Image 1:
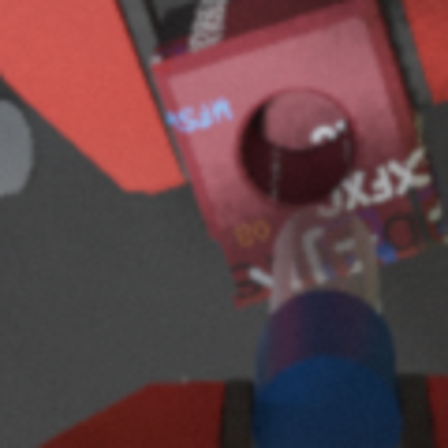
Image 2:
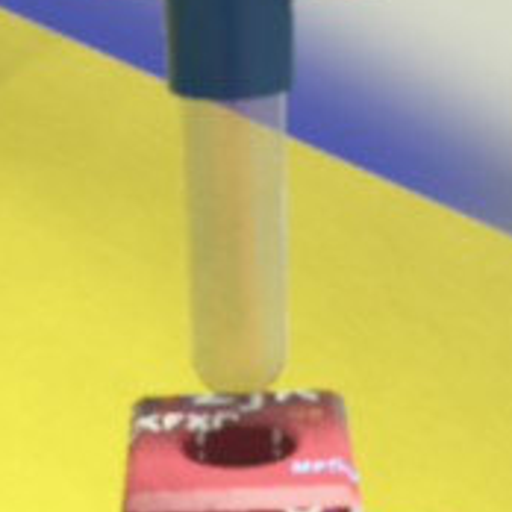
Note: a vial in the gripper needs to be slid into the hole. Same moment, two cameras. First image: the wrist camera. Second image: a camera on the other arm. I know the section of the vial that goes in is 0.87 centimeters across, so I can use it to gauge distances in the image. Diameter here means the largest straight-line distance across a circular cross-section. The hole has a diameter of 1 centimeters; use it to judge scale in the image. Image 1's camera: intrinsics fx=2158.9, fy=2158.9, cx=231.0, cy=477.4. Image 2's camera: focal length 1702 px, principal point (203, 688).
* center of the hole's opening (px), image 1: (297, 150)
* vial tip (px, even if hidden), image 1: (324, 239)
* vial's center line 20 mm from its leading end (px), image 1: (325, 322)
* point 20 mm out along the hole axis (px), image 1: (296, 224)
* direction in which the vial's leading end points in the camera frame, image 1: [0.04, -0.42, 0.91]
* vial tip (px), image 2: (238, 394)
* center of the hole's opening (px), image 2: (239, 442)
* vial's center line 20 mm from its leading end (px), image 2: (232, 169)
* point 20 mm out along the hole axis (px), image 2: (231, 211)
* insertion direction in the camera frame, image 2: [0.04, 0.85, 0.53]
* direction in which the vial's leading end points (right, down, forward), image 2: [0.04, 0.85, 0.53]
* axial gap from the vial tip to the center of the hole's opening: 1 mm
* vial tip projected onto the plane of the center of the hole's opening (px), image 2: (239, 406)
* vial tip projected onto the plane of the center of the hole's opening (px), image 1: (324, 235)
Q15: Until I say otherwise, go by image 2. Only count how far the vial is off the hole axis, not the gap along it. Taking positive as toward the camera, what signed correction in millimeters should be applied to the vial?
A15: +8 mm
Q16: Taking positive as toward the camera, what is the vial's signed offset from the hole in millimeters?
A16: -8 mm
